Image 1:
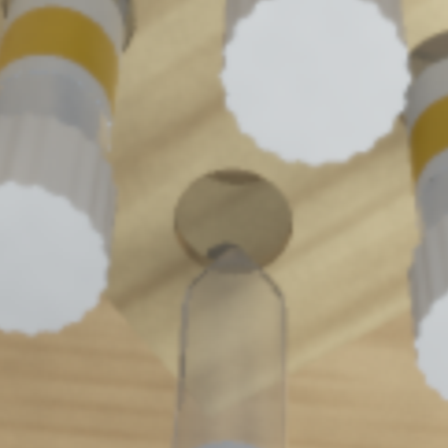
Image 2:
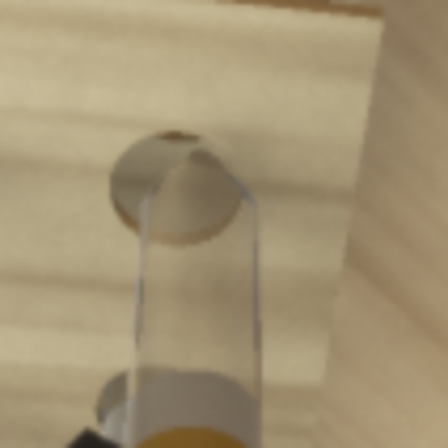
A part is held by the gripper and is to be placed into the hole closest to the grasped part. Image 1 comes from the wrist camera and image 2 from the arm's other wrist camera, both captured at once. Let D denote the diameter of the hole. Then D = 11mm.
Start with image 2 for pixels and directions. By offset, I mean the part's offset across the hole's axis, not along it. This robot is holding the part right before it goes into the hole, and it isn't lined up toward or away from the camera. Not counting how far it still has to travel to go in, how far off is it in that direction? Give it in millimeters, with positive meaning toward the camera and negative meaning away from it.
+3.0 mm
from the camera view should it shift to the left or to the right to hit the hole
to the left
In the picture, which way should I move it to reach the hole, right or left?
left
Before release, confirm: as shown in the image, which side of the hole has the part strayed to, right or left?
Right
